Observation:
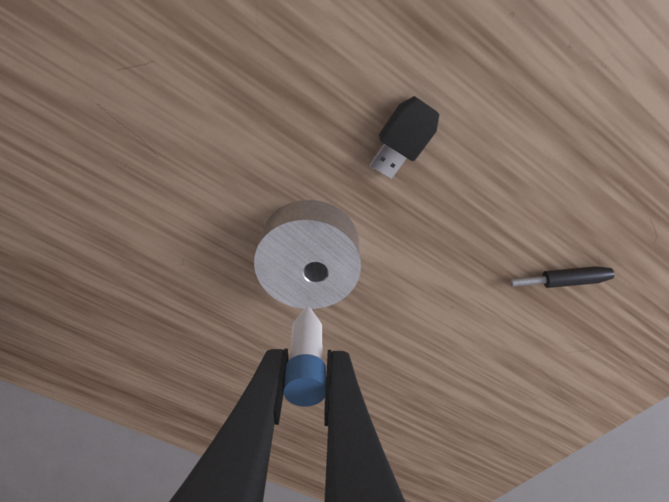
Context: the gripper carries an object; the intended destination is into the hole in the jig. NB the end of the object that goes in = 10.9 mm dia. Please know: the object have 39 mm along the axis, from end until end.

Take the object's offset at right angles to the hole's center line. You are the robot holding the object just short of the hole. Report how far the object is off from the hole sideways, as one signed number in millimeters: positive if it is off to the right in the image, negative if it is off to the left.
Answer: -2 mm

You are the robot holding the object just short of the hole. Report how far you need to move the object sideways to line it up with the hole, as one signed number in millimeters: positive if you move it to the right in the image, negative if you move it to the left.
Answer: +2 mm

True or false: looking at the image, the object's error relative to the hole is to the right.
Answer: False

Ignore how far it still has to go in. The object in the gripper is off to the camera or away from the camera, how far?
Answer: To the camera, 8 mm.

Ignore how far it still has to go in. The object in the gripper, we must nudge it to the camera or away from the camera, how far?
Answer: Away from the camera, 8 mm.

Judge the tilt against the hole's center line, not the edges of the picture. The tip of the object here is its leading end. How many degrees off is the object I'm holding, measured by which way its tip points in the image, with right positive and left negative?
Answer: -3°
